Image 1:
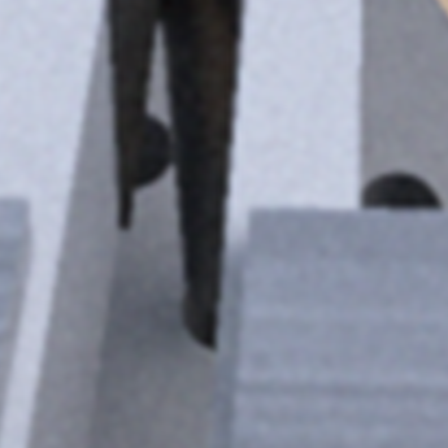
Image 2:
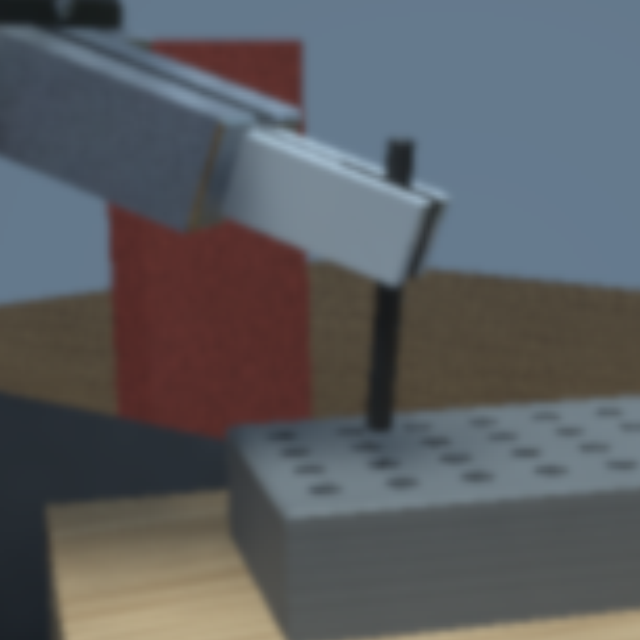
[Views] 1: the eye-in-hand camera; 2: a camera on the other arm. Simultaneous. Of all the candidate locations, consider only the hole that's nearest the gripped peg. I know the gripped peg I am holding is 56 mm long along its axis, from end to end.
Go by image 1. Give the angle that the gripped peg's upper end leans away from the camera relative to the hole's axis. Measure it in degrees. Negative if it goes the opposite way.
6
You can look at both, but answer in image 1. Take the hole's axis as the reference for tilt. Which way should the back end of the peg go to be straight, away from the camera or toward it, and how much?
Toward the camera, 6 degrees.
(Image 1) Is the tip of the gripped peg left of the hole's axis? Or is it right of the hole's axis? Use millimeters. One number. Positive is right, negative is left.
-0.1
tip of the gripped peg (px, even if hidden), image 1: [223, 282]
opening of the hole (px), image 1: [226, 308]
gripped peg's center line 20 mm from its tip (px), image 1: [212, 122]
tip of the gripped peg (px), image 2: [378, 429]
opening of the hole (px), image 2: [383, 464]
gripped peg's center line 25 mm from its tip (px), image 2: [388, 301]
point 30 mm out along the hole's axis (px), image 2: [381, 310]
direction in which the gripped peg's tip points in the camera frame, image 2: [-0.09, 0.98, 0.20]
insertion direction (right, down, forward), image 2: [0.01, 0.98, 0.18]
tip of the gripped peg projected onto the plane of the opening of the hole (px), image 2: [379, 464]
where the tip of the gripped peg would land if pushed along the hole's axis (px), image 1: [225, 320]
